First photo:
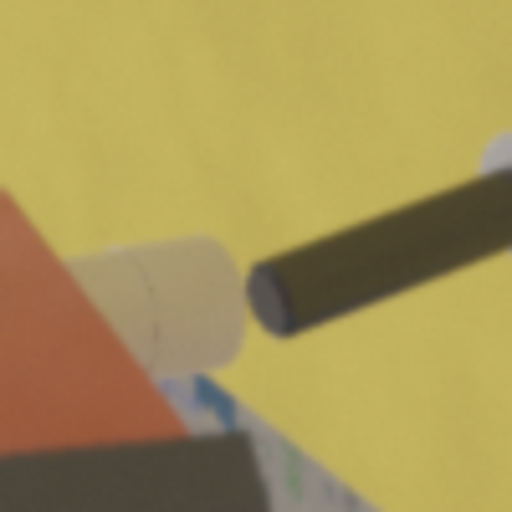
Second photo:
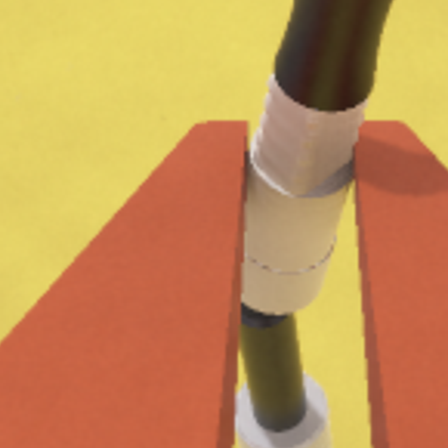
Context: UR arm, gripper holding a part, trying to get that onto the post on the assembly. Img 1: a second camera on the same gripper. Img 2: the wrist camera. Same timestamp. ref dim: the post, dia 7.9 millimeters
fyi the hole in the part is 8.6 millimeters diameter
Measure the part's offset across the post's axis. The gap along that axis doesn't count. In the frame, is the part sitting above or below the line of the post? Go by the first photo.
Above
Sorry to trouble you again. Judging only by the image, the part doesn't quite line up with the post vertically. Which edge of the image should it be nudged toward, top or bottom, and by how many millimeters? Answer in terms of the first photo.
Bottom, 2 mm
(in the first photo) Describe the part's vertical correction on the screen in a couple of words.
Move it down
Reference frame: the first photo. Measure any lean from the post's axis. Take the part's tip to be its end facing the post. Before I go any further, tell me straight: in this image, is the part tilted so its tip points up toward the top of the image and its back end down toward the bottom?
No
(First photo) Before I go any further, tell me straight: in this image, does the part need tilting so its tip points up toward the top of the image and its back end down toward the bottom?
Yes
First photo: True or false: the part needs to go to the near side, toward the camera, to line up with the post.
False
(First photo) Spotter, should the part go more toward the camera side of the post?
No
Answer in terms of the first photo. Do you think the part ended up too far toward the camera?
Yes
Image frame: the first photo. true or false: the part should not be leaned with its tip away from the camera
true
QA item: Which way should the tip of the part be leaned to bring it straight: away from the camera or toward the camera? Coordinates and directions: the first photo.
The tip should be leaned 8° toward the camera.
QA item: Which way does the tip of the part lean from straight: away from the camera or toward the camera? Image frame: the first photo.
The tip leans 8° away from the camera.
